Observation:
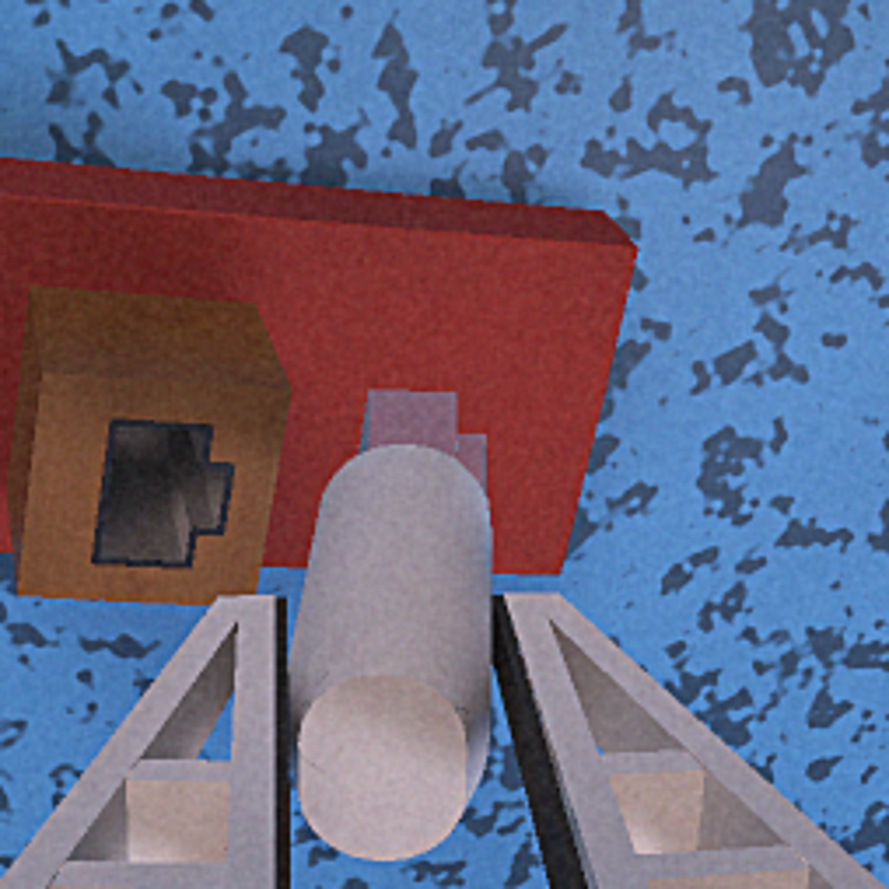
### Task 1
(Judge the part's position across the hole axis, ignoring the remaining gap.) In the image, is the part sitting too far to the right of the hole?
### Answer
Yes
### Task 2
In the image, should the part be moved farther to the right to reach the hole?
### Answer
No
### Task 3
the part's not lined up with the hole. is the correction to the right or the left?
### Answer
to the left
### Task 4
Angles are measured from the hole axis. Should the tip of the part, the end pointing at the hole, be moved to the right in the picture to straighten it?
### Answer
No
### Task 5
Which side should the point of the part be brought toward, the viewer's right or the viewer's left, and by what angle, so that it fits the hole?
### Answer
The viewer's left, 14°
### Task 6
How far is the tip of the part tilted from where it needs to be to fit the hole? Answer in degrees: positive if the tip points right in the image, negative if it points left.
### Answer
+14°
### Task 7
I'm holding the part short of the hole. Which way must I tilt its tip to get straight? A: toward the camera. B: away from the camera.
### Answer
A
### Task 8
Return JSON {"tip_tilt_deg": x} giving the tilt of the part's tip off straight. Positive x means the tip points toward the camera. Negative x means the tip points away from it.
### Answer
{"tip_tilt_deg": -11}
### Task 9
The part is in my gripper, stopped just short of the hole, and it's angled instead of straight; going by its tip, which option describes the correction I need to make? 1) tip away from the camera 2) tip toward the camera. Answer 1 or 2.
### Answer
2
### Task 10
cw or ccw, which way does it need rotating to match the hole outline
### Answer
cw
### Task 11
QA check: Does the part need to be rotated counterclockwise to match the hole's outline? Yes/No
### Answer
No
